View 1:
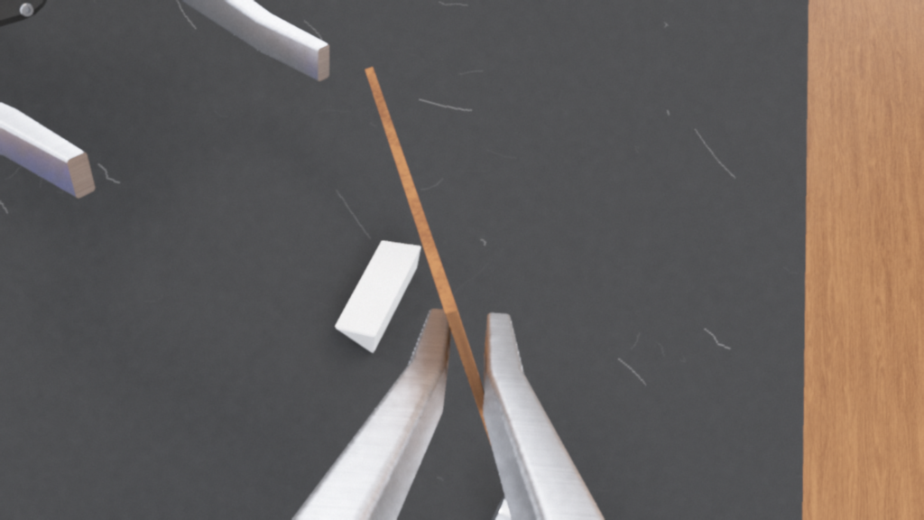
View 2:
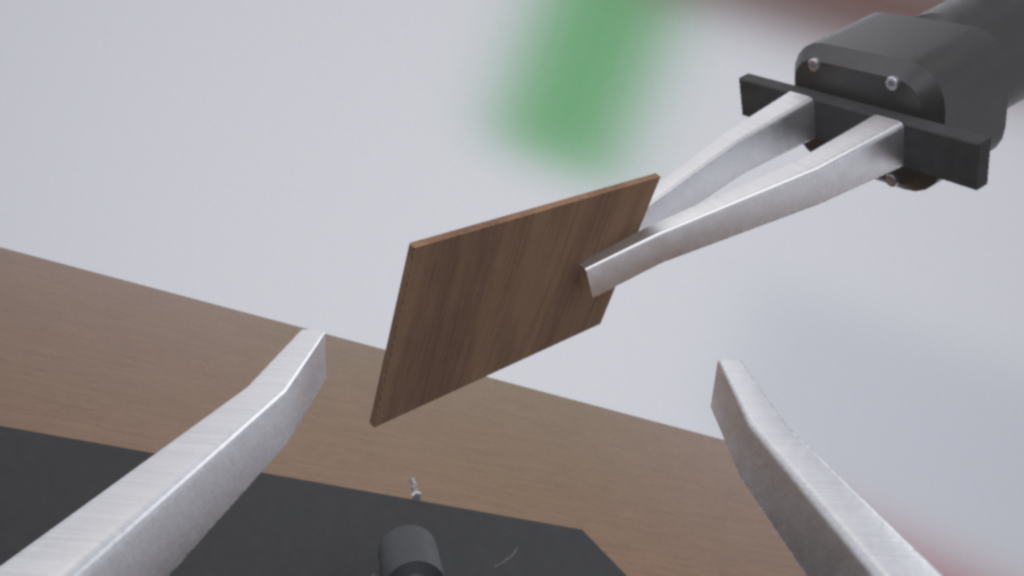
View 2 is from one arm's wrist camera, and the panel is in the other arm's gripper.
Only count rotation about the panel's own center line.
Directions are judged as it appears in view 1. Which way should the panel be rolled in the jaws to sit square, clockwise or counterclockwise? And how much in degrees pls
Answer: Clockwise, 15.7 deg

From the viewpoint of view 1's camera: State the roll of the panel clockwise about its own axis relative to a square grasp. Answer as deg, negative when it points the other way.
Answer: -15.7

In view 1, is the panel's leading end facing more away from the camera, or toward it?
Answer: Away

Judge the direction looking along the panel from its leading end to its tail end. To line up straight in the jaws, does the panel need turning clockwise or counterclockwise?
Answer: Counterclockwise

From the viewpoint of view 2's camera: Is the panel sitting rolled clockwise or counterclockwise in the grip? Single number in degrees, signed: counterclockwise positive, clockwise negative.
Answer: -15.7
